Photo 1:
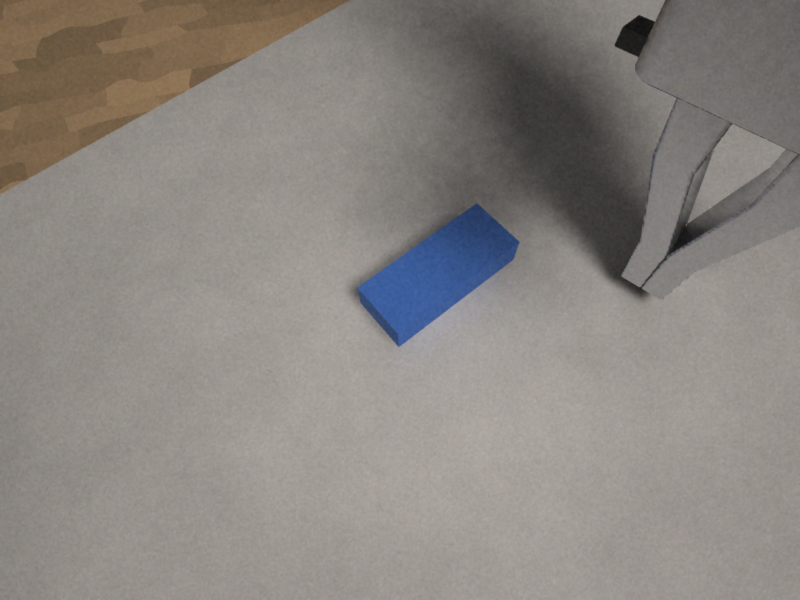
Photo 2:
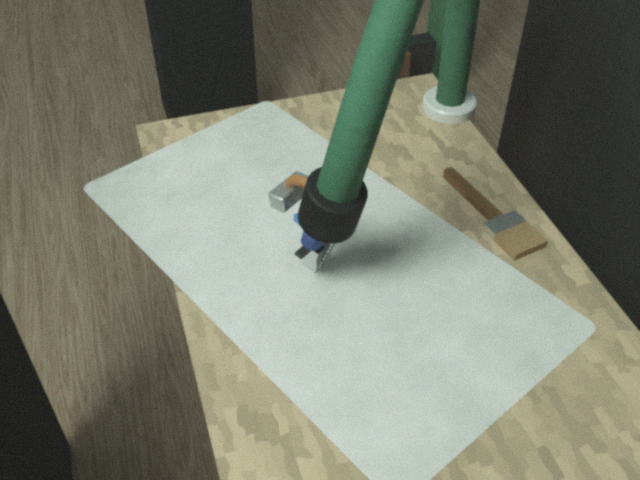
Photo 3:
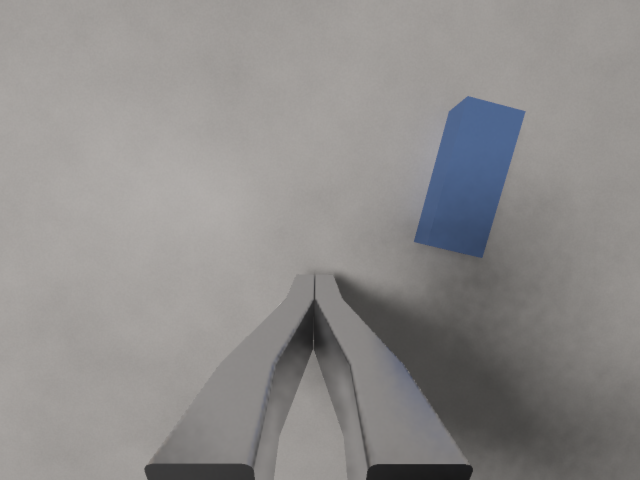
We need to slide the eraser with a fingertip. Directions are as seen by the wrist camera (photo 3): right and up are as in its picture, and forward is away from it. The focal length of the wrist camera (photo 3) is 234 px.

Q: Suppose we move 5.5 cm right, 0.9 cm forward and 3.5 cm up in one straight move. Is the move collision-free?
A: No.

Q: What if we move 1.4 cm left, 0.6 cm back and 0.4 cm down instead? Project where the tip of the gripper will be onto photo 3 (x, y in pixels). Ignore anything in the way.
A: (278, 313)

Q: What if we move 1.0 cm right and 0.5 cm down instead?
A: (336, 310)
